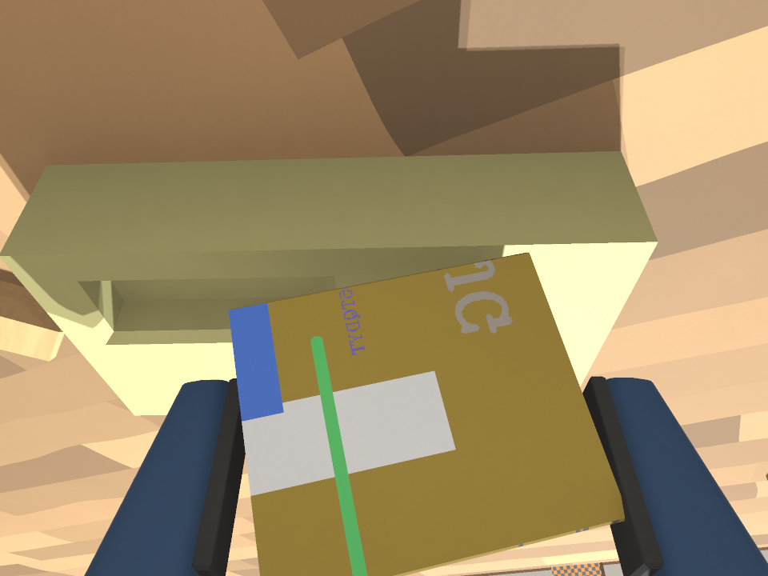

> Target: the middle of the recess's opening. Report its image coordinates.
[210, 313]
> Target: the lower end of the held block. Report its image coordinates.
[381, 301]
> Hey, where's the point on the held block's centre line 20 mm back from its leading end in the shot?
[411, 426]
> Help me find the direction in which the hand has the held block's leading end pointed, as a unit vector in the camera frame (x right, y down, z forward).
[-0.22, -0.89, 0.41]
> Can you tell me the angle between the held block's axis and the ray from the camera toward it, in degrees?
67
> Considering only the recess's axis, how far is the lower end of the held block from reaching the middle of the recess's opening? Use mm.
9.4 mm
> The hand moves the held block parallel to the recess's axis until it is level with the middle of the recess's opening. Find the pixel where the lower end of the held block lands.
[381, 256]
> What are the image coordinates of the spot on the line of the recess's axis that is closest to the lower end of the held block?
[201, 356]
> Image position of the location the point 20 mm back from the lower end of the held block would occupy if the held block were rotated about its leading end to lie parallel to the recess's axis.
[382, 420]
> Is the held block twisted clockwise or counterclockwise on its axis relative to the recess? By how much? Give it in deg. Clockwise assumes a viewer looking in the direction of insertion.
1 degree clockwise
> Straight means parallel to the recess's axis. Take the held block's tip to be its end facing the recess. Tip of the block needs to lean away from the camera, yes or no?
Yes
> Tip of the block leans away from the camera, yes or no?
No
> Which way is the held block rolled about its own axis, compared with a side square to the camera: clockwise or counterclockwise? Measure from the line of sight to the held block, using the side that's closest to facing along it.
Clockwise
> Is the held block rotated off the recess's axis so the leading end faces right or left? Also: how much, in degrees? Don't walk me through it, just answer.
14 degrees left
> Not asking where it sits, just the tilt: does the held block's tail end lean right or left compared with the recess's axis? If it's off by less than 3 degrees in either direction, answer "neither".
Right
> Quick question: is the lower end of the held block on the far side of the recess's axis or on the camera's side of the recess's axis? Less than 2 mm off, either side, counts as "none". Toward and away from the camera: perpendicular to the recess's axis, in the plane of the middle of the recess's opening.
Camera's side
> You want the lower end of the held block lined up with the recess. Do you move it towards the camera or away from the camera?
Away
